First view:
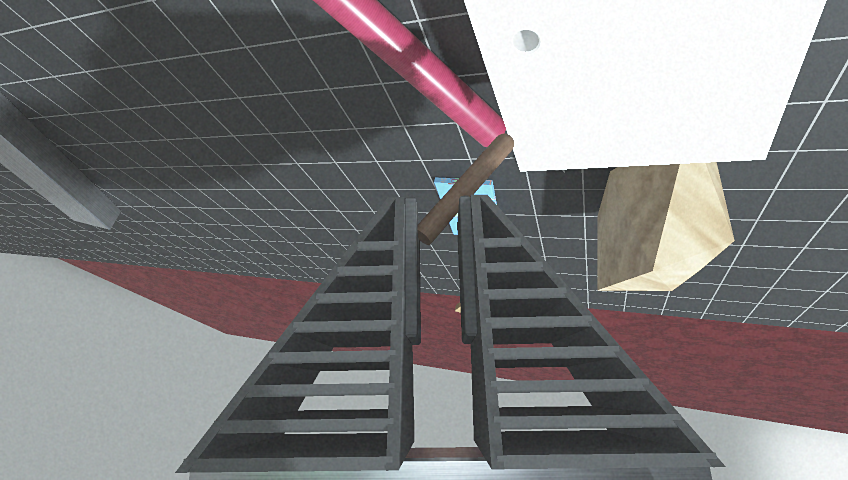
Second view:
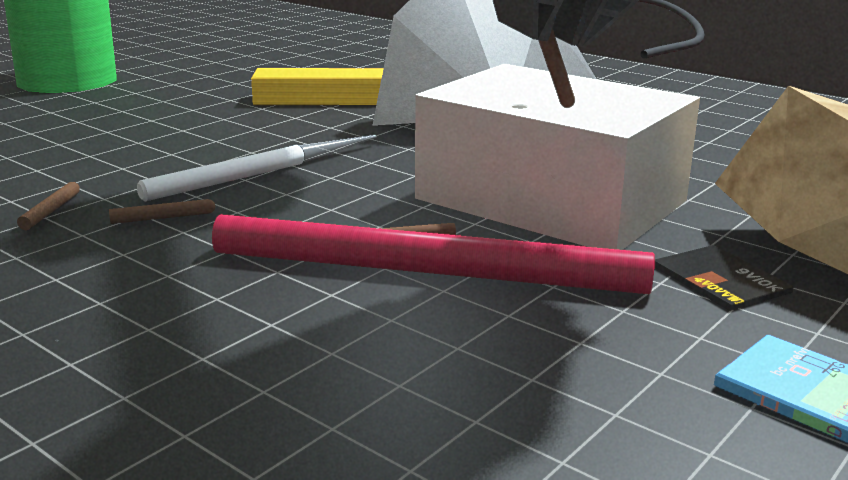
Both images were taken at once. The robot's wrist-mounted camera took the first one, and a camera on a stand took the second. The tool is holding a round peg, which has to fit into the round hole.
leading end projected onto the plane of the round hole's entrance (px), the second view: (568, 123)
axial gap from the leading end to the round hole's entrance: 5.3 mm
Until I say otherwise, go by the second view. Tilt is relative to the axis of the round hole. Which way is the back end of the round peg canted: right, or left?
It's canted left.
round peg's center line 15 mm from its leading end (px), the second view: (555, 65)
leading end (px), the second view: (569, 106)
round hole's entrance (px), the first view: (525, 42)
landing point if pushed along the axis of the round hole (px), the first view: (512, 120)
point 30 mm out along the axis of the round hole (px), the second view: (524, 12)
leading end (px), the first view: (509, 137)
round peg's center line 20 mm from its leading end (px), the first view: (460, 193)
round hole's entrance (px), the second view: (519, 106)
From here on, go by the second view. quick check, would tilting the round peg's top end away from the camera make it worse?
no
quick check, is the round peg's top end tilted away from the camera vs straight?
no
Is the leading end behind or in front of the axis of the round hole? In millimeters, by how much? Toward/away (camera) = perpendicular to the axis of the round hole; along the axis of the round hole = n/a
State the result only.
16.8 mm in front
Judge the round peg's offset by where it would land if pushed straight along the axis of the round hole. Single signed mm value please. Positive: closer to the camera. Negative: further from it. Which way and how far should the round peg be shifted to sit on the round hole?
-16.8
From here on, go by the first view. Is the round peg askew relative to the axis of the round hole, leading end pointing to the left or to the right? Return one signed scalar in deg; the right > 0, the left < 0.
25.9
